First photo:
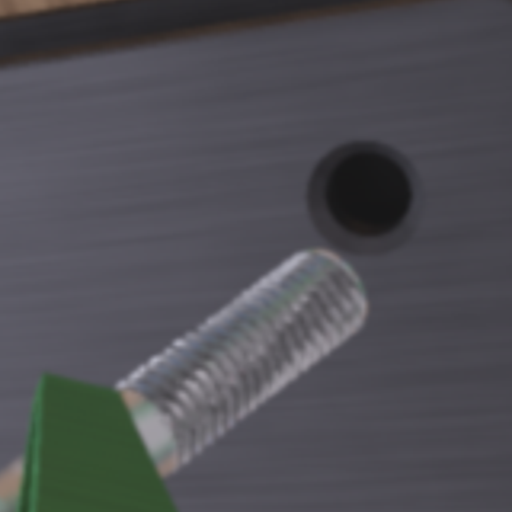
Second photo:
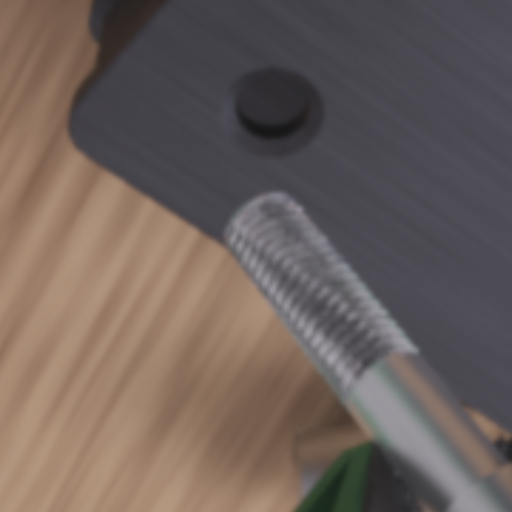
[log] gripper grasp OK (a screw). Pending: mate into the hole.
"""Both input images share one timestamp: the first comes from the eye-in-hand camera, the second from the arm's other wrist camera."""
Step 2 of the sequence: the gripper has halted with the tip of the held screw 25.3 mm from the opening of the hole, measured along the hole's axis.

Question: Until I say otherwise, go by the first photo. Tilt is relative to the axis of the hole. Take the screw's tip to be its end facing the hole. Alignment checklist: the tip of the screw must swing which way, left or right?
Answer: left

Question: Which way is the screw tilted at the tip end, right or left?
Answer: Right

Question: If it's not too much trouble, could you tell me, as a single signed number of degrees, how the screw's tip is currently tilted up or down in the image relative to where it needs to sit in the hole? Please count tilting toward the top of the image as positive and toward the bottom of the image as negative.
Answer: +14.6°

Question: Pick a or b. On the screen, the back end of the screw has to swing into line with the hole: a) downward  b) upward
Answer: b

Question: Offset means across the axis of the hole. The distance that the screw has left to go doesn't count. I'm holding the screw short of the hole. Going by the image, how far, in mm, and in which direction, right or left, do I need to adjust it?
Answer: 2.2 mm, left

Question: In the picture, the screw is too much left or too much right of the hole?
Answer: Too much right

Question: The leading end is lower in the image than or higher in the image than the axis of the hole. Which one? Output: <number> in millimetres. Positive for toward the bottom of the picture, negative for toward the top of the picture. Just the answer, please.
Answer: -0.3
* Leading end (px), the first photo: (330, 289)
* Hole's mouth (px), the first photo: (365, 199)
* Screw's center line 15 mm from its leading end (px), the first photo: (208, 380)
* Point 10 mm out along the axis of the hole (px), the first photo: (342, 232)
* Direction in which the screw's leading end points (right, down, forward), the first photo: [0.71, -0.54, 0.46]
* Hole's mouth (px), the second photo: (272, 113)
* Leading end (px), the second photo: (260, 224)
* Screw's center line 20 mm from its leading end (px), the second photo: (369, 362)
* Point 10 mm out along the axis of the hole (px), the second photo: (274, 158)
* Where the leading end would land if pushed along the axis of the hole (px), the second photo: (258, 100)
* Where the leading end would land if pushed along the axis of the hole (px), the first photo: (388, 199)
